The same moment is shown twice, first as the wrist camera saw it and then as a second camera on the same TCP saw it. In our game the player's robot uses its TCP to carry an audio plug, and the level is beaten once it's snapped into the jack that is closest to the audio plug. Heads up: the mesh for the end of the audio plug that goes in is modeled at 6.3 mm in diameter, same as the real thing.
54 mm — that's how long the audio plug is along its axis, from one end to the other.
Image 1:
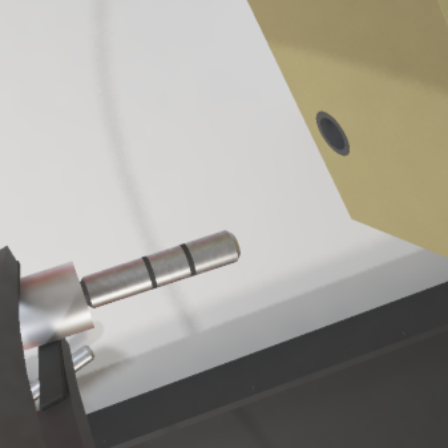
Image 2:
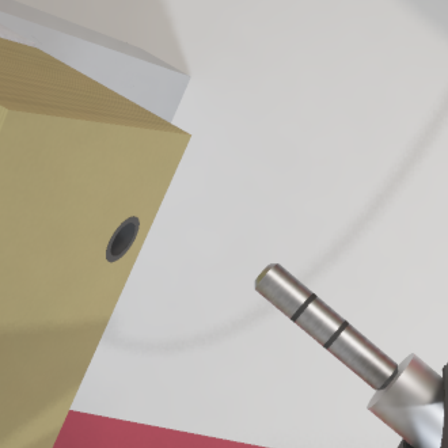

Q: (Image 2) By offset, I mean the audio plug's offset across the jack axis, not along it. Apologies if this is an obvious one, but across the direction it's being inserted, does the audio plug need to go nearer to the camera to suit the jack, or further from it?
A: further
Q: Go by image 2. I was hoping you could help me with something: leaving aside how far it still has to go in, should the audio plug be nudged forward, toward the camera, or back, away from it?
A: back
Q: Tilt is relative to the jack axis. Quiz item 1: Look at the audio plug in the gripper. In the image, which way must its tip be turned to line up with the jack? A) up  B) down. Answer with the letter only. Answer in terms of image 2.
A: B
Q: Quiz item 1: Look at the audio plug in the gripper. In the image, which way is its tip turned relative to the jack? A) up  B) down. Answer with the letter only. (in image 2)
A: A
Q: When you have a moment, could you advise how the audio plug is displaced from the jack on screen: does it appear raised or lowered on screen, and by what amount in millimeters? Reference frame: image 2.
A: Raised, 6.9 mm
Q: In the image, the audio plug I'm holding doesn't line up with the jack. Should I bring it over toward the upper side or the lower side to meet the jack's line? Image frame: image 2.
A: lower
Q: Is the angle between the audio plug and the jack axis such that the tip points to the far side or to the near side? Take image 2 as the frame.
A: near side
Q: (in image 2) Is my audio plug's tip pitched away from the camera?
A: No.
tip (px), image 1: [235, 244]
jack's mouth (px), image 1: [332, 133]
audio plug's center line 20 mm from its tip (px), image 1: [133, 277]
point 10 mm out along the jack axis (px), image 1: [285, 161]
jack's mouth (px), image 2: [122, 239]
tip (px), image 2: [262, 272]
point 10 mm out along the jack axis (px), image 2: [171, 266]
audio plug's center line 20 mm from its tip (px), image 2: [348, 345]
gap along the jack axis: 26.0 mm
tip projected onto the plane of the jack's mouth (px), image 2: [131, 200]
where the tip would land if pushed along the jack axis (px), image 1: [359, 173]
